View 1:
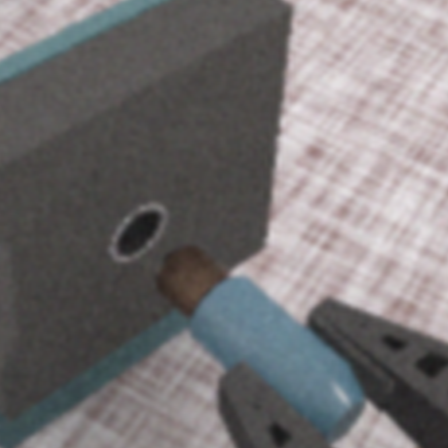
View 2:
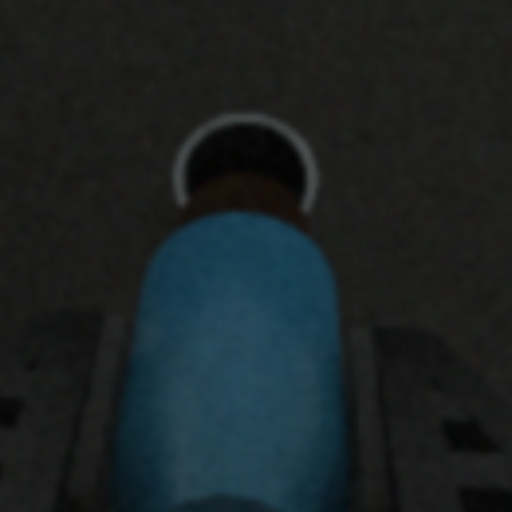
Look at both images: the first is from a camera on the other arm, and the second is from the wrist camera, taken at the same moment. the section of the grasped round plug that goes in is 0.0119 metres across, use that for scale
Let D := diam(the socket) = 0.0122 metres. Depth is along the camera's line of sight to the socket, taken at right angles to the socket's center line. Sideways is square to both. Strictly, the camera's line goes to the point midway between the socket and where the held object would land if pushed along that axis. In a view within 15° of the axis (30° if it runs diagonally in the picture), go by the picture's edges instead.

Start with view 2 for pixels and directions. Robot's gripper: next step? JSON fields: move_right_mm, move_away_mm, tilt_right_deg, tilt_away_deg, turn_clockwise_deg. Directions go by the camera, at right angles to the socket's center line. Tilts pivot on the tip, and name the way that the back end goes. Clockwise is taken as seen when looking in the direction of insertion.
{"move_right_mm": 0.0, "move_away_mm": 0.0, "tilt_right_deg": 0, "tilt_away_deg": 0, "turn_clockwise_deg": 0}

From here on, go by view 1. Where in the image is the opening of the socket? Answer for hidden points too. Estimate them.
(139, 232)

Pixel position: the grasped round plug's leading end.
(173, 264)

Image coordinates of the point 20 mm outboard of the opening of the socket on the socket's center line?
(205, 293)

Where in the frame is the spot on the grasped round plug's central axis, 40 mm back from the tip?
(317, 396)

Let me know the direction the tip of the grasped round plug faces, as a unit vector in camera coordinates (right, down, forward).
[-0.69, -0.58, 0.44]

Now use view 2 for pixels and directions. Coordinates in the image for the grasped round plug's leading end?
(243, 226)

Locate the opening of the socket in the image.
(245, 179)

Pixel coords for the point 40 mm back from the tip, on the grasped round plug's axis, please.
(229, 492)

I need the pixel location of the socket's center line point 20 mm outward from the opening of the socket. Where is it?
(240, 275)

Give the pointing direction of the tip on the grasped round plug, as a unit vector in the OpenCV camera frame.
[0.05, -0.46, 0.88]

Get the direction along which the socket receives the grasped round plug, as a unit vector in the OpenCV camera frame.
[0.05, -0.46, 0.88]

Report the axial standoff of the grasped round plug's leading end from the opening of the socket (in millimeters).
10.4 mm

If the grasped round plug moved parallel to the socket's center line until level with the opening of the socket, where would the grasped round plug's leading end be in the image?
(245, 179)

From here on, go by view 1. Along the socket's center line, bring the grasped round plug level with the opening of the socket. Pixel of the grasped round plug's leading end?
(139, 232)
